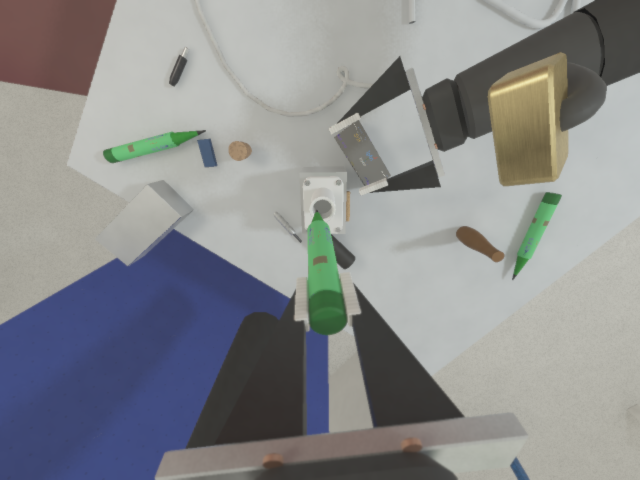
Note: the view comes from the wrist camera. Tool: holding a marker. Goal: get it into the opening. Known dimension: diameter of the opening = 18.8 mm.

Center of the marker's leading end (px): [316, 210]
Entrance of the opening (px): [322, 209]
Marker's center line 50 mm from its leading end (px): [319, 235]
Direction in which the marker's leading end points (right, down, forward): [-0.06, -0.48, 0.87]
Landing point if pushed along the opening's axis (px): [316, 208]

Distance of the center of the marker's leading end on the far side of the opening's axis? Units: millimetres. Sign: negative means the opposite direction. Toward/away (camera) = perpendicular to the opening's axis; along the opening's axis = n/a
-0.3

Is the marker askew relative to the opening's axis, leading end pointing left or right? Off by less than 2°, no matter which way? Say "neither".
Left

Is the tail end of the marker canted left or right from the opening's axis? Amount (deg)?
Right, 5°

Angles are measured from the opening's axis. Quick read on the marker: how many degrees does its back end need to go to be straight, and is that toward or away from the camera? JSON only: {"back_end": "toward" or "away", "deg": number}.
{"back_end": "toward", "deg": 6}

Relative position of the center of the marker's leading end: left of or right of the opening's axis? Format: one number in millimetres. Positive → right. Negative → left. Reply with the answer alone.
-5.5

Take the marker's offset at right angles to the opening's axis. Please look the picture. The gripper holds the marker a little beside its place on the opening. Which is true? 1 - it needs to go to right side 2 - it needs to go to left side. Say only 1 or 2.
1
